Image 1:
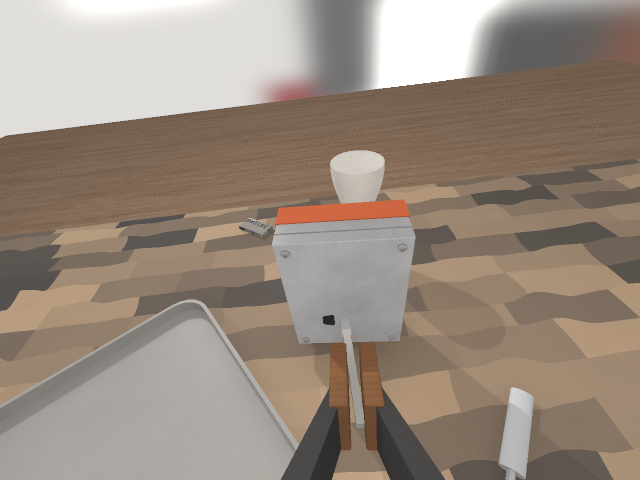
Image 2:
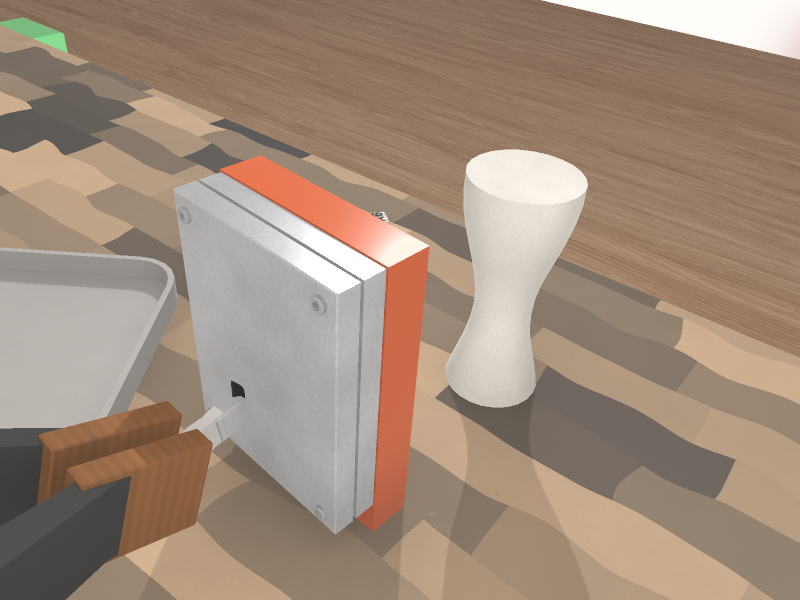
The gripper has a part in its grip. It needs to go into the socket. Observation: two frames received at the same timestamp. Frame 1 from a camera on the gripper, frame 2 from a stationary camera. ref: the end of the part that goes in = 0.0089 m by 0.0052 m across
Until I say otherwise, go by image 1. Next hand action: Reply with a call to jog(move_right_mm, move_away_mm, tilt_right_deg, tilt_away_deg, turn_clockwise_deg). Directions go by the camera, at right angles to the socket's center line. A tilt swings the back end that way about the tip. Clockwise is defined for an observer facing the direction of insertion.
jog(-8.9, 6.9, -6, -7, 0)
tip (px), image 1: (344, 319)
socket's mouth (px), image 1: (328, 320)
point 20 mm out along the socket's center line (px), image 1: (328, 352)
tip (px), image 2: (244, 402)
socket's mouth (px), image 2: (238, 395)
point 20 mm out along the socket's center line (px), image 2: (180, 429)
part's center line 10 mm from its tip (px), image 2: (217, 425)
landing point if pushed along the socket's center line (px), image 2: (256, 395)
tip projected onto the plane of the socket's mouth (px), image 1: (344, 313)
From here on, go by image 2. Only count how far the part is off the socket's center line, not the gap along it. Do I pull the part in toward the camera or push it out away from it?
Push it out away from the camera, 11 mm.
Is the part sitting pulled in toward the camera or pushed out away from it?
Pulled in toward the camera, 11 mm.
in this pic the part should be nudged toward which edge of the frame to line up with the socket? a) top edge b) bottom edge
a
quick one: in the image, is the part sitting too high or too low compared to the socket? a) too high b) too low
b
